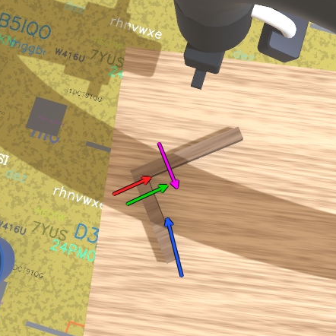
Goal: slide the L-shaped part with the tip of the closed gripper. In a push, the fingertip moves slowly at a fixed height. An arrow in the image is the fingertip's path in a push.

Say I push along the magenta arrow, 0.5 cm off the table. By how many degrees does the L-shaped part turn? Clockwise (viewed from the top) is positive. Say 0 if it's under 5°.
0

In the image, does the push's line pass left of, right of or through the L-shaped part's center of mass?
Through it

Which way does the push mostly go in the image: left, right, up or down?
down

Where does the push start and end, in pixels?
From [159, 143] to [176, 187]
